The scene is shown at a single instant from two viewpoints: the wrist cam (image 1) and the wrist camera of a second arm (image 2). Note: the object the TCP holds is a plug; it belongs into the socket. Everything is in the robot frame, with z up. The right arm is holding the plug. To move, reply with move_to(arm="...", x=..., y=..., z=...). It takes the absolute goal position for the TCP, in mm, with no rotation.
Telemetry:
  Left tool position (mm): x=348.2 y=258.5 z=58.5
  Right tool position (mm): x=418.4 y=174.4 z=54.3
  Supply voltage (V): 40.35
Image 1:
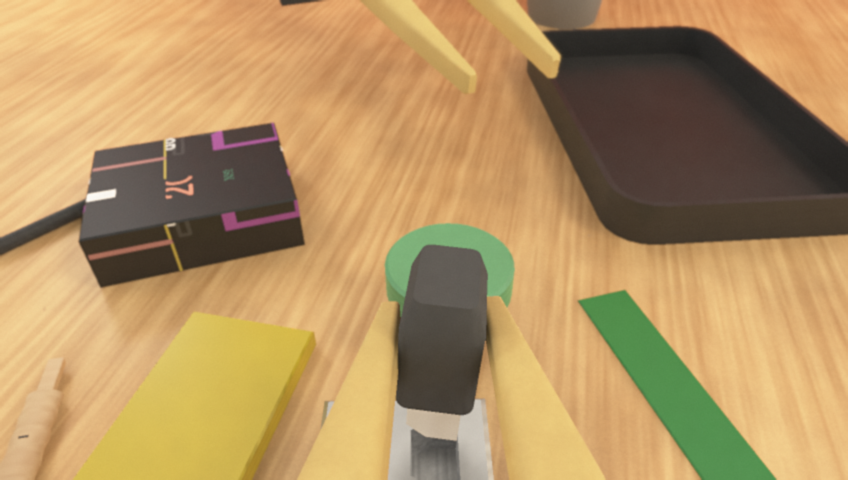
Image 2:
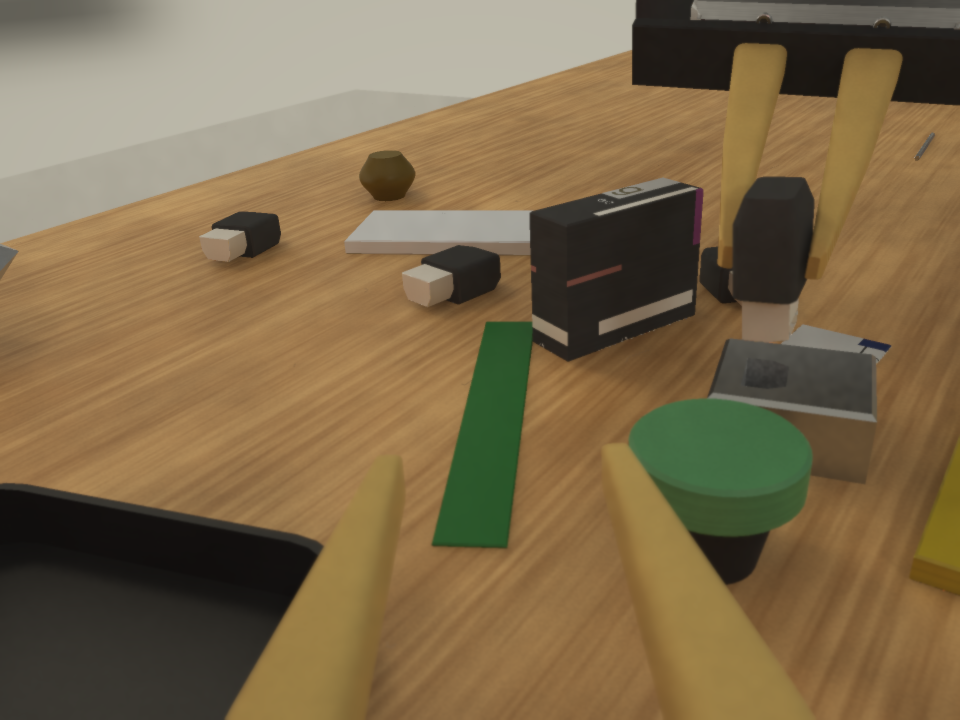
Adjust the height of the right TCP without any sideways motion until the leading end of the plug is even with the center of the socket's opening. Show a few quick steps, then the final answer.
Now at x=418.4 y=174.4 z=54.3
Move by x=0.0 y=0.0 z=-14.3
x: 418.4 + 0.0 = 418.4
y: 174.4 + 0.0 = 174.4
z: 54.3 - 14.3 = 40.0
So: move_to(arm="right", x=418.4, y=174.4, z=40.0)
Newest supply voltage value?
40.35 V
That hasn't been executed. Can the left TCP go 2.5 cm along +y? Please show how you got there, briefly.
Now at x=348.2 y=258.5 z=58.5
Move by x=0.0 y=25.0 z=0.0
x: 348.2 + 0.0 = 348.2
y: 258.5 + 25.0 = 283.5
z: 58.5 + 0.0 = 58.5
So: move_to(arm="left", x=348.2, y=283.5, z=58.5)
